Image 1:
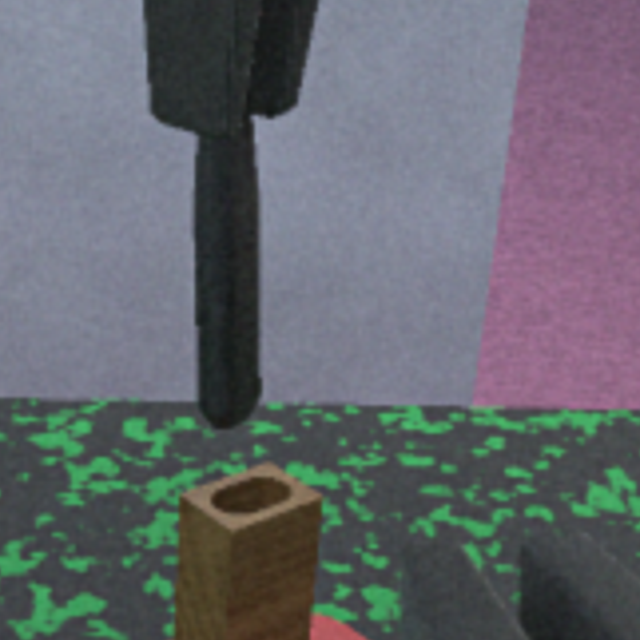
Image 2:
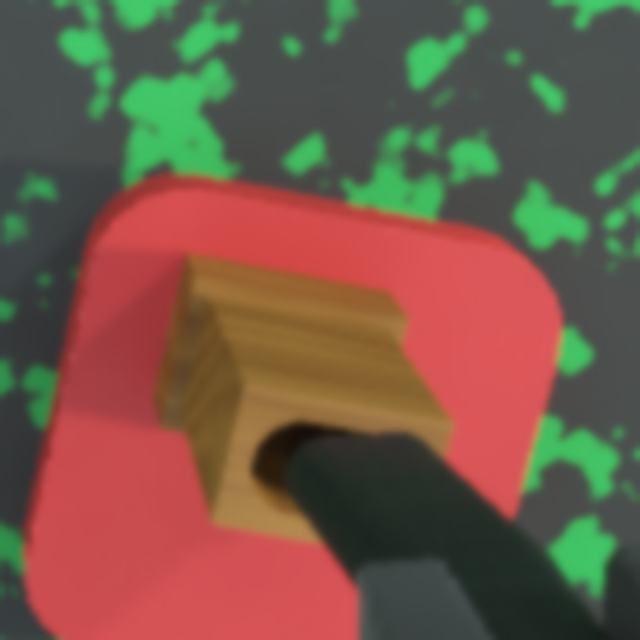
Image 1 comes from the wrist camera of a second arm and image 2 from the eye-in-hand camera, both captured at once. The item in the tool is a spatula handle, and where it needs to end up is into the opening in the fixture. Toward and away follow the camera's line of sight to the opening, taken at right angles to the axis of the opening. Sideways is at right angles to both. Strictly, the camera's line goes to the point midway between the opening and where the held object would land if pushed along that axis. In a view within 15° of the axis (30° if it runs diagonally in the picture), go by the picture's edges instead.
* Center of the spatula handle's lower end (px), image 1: (230, 421)
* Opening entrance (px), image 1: (251, 495)
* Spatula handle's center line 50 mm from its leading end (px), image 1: (226, 162)
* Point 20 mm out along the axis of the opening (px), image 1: (258, 402)
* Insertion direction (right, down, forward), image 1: [-0.02, 0.90, 0.44]
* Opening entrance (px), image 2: (332, 474)
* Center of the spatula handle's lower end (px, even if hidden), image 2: (353, 465)
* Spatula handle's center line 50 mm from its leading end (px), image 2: (491, 618)
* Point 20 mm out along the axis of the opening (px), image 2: (366, 545)
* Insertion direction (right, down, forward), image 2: [-0.01, -0.26, 0.97]
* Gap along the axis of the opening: 14.0 mm
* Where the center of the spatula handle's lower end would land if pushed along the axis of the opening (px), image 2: (330, 420)
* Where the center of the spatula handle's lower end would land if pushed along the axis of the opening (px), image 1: (226, 484)
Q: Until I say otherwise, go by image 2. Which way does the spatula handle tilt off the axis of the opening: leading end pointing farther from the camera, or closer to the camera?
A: Farther
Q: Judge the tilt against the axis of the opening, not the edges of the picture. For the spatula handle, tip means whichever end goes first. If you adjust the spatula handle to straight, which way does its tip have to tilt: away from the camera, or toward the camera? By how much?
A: Toward the camera, 5 degrees
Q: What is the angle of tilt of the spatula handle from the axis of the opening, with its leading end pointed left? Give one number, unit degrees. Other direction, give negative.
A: 4
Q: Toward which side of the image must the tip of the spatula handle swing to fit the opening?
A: Right
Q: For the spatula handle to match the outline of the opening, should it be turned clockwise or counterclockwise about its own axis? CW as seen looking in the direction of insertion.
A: Clockwise
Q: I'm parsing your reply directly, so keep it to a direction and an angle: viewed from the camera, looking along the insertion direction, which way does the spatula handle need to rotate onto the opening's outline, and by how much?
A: clockwise 16°
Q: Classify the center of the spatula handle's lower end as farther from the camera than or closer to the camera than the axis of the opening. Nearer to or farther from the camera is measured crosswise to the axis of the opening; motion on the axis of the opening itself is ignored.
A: Closer
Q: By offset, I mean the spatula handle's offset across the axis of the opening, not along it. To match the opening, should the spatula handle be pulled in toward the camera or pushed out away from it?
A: Pushed out
